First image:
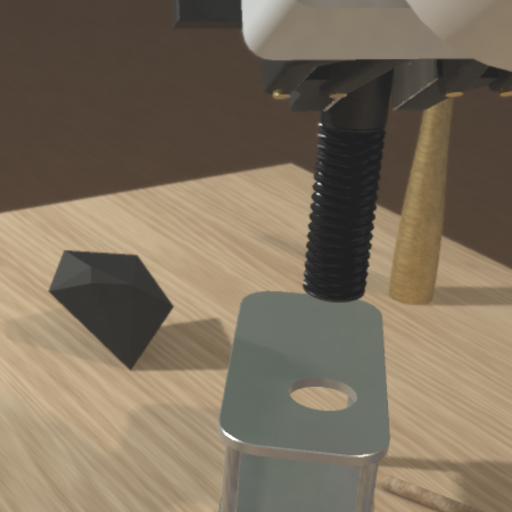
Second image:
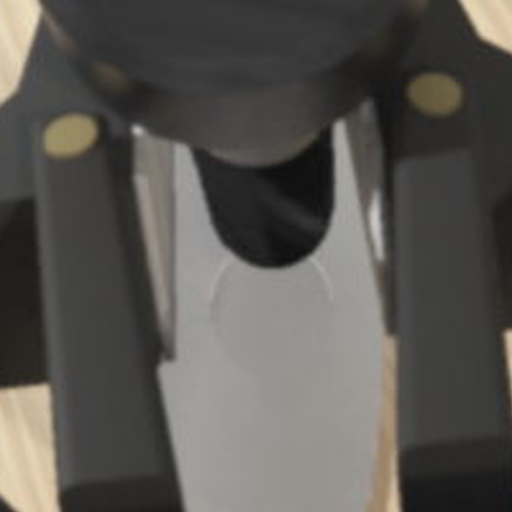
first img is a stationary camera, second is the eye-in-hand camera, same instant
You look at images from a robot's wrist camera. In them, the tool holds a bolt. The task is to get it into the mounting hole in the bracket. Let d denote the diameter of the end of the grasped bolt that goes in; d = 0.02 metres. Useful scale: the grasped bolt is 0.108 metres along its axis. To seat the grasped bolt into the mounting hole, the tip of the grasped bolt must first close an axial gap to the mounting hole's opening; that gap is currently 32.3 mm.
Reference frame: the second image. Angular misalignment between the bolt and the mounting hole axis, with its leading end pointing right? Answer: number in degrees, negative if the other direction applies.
0

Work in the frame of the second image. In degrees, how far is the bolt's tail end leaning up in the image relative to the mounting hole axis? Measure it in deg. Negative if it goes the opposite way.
0

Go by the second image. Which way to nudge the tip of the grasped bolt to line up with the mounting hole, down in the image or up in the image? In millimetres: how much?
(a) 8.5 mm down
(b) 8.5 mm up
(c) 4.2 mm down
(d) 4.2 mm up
a

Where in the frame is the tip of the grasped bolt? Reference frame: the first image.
(333, 290)

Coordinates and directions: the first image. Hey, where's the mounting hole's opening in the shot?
(322, 393)

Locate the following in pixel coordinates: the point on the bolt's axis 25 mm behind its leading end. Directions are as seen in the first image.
(342, 215)

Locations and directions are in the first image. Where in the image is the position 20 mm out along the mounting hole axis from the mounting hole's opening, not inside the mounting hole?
(329, 337)

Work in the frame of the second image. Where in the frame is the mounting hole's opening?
(271, 305)

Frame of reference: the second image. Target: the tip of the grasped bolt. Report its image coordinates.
(272, 203)

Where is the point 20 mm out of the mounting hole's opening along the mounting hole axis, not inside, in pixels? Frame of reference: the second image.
(266, 280)

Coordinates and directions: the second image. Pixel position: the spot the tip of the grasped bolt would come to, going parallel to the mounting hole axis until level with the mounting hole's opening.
(279, 252)

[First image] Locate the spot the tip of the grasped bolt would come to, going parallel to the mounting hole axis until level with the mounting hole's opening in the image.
(323, 380)
